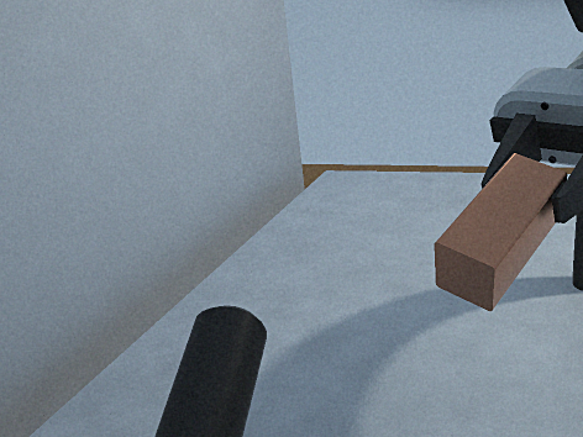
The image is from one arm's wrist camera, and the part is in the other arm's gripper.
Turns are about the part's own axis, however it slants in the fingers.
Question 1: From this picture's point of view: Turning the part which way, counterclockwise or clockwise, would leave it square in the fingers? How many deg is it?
14° counterclockwise
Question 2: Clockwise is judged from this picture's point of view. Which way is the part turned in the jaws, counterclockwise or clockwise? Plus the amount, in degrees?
14° clockwise
